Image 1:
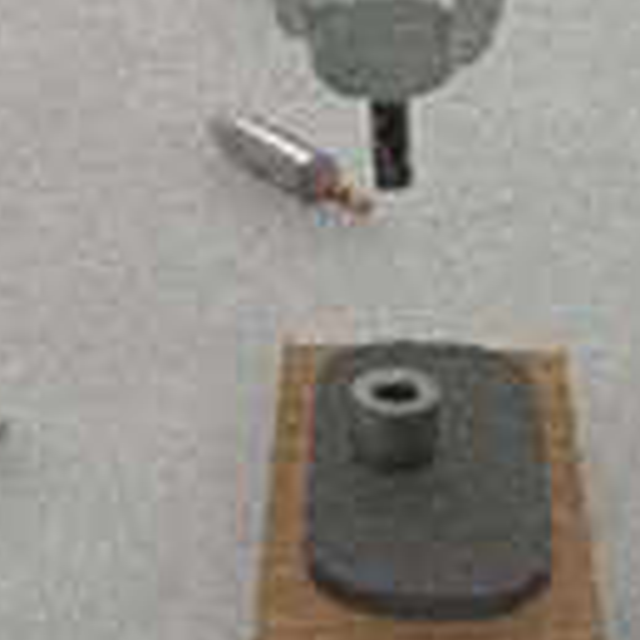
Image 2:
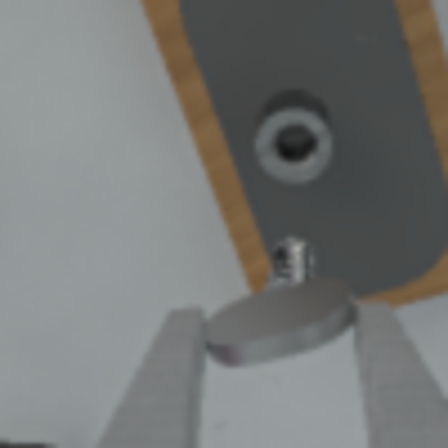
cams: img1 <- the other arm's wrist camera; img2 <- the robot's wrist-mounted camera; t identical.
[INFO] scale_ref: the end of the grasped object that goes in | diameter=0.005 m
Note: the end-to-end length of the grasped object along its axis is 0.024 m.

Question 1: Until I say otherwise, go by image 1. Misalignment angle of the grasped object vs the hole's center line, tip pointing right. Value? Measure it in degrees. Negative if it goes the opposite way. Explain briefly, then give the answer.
Tip at [393, 185]
20 mm back along its center line: [383, 24]
If it were straight, that would be at [399, 26]
The difference has a component of 16.0 px left
At about 8.7 px/mm, that's 16.0 / 8.7 = 1.8 mm
Its tail end leans asin(1.8 / 20) = 5° that way, so its tip points right
Final answer: 5
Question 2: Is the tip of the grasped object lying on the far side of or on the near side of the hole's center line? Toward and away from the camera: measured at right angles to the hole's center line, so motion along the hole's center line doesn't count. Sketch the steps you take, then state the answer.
Image 1: tip at [393, 185], hole at [395, 390]
Image 2: tip at [294, 256], hole at [294, 146]
Let g be the gap along the axis, d the offset away from image 1's camera, and s the offset to the right in image 1
s ≈ -1.2 mm
In image 1 it looks 24.4 mm out along the axis: 0.87 g + 0.49 d = 24.4
In image 2 it looks 13.6 mm out along the axis: 0.34 g - 0.9 d - 0.27 s = 13.6
Solving: g = 30.0 mm, d = -3.4 mm
Final answer: near side
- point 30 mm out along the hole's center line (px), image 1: [403, 173]
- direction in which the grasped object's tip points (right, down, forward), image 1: [0.06, 0.90, 0.43]
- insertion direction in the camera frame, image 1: [-0.03, 0.89, 0.46]
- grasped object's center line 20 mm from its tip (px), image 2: [277, 332]
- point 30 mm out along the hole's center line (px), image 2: [294, 229]
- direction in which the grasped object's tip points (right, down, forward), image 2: [0.05, -0.46, 0.89]
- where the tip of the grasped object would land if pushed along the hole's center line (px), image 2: [293, 170]
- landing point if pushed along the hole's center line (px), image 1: [386, 403]
